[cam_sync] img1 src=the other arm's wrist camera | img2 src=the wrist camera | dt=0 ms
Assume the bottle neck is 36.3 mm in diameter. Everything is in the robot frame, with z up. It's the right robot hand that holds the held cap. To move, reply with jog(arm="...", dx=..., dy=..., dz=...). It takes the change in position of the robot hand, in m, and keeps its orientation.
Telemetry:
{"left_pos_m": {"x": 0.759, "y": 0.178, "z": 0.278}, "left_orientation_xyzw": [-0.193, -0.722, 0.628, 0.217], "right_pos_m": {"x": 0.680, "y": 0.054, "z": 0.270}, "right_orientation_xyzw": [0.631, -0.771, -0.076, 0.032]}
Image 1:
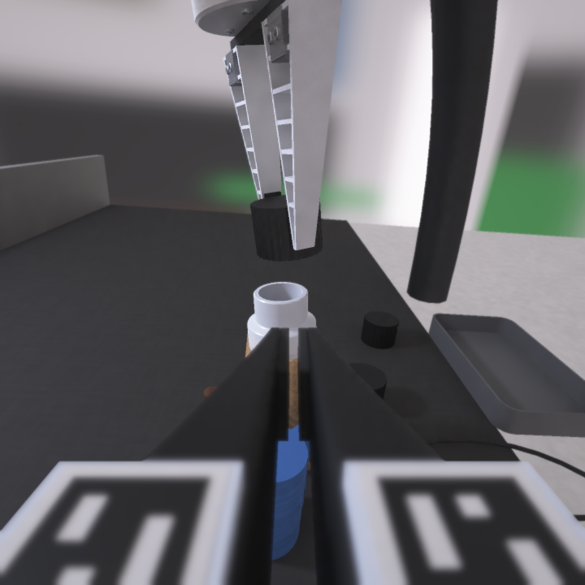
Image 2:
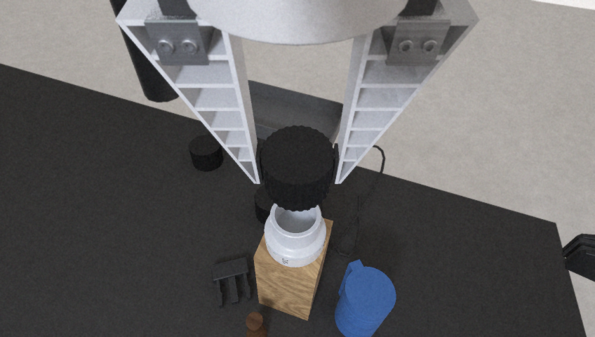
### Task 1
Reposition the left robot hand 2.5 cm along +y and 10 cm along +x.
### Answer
jog(arm="left", dx=0.100, dy=0.025, dz=0.000)
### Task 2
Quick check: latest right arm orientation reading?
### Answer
[0.631, -0.771, -0.076, 0.032]
